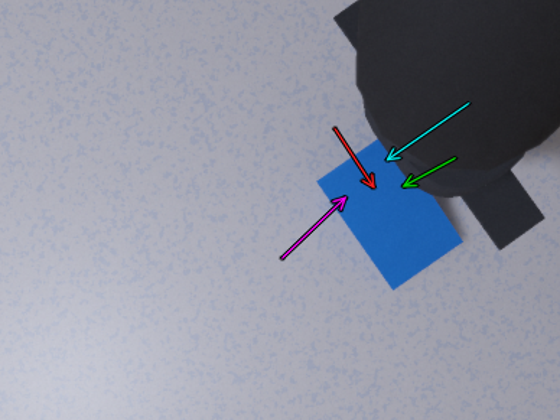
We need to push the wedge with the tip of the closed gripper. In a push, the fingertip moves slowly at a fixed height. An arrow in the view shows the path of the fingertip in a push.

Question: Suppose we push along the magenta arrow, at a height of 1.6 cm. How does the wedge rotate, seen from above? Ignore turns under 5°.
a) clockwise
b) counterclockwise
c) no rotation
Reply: a
